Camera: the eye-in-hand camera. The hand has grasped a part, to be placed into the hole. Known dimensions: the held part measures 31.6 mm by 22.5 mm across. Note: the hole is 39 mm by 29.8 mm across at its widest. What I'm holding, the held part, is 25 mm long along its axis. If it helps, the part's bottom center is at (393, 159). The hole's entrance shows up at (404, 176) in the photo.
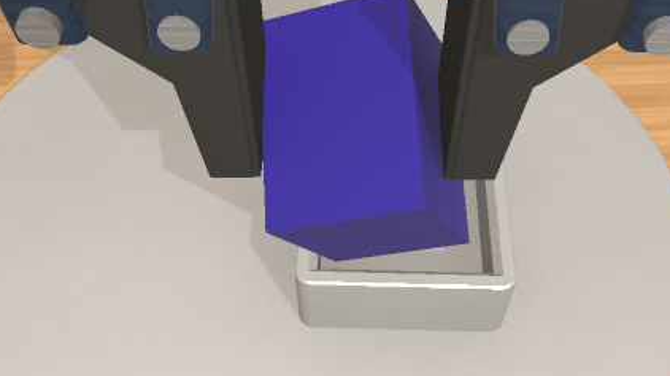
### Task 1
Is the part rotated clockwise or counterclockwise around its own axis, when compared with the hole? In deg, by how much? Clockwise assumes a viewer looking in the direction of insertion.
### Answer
Counterclockwise, 1°

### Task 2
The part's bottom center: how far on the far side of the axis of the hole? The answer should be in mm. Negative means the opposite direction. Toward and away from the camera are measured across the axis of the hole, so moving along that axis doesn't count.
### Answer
-6.4

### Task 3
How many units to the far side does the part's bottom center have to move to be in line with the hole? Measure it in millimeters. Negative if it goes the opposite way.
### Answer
6.4

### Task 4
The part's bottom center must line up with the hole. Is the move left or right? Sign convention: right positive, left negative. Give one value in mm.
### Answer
2.2

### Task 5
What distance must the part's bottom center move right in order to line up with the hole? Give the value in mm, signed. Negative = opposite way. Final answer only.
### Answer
2.2

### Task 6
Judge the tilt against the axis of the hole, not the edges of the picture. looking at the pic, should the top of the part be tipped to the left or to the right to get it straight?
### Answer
right

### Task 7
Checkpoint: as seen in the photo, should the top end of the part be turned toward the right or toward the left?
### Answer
right

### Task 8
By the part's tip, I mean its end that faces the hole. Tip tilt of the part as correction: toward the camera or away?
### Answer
As correction, the tip should be tilted 25° toward the camera.

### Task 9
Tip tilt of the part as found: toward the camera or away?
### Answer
As found, the tip is tilted 25° away from the camera.

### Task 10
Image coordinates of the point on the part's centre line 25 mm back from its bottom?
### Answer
(335, 108)

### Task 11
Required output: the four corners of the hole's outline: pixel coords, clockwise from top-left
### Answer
(327, 96), (479, 100), (494, 268), (316, 264)

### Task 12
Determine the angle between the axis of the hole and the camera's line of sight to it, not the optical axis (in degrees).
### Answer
39°

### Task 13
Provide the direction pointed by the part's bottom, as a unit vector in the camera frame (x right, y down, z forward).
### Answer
[0.35, 0.22, 0.91]

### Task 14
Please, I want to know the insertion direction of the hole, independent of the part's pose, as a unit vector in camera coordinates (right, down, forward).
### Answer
[-0.02, 0.60, 0.80]

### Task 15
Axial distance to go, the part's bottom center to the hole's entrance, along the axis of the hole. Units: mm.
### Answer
12.1 mm

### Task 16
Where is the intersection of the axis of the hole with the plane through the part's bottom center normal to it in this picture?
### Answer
(408, 131)

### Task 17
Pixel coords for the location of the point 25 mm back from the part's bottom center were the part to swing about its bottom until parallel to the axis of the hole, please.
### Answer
(401, 43)

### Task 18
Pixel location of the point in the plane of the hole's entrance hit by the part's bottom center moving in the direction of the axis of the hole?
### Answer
(390, 203)
